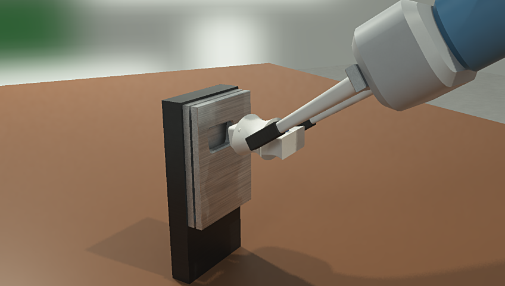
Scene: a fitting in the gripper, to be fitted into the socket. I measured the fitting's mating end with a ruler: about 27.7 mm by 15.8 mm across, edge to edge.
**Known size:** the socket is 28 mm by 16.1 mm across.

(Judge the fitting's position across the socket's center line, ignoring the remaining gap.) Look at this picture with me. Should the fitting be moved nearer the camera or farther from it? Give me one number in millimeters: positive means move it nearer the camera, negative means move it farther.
-1.9 mm
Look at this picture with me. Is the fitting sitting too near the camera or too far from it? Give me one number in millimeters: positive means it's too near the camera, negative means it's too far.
+1.9 mm
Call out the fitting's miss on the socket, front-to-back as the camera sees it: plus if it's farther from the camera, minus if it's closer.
-1.9 mm
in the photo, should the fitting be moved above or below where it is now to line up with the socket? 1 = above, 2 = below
2
